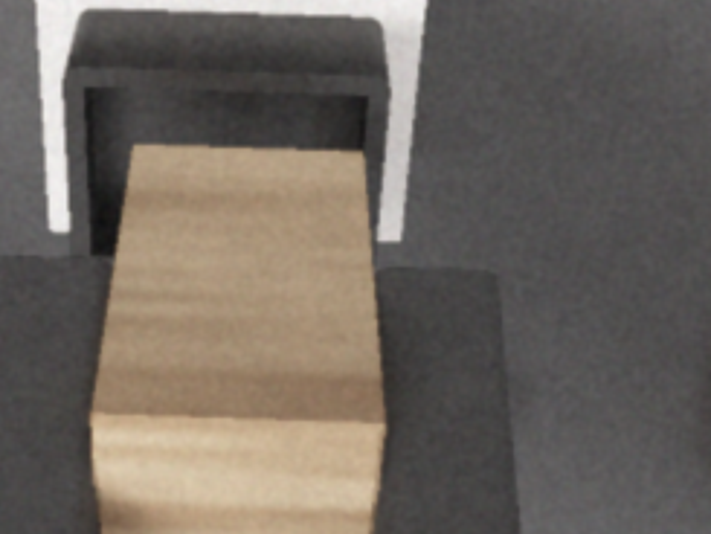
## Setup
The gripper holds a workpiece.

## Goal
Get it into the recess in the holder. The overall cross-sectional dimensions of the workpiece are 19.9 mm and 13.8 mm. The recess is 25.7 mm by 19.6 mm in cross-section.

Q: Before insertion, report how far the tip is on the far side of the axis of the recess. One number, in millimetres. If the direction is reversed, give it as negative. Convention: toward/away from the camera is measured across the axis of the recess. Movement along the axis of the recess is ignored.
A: -1.3
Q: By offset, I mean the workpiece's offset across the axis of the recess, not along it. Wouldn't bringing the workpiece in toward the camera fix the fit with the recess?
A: No
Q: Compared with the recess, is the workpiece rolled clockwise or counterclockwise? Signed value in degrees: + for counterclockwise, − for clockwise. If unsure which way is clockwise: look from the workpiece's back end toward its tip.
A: 0
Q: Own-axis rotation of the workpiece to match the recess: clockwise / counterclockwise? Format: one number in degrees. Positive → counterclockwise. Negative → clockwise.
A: 0
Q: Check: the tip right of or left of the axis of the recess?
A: Right
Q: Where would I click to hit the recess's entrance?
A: (224, 178)
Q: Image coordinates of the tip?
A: (246, 209)
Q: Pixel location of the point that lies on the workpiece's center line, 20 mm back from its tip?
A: (240, 366)
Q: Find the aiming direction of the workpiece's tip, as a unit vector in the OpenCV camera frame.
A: [0.02, -0.53, 0.85]
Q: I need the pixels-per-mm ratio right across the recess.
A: 10.7
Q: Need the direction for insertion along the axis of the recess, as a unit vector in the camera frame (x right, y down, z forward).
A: [0.02, -0.53, 0.85]
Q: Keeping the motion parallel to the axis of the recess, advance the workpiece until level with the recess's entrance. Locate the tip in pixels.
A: (247, 168)
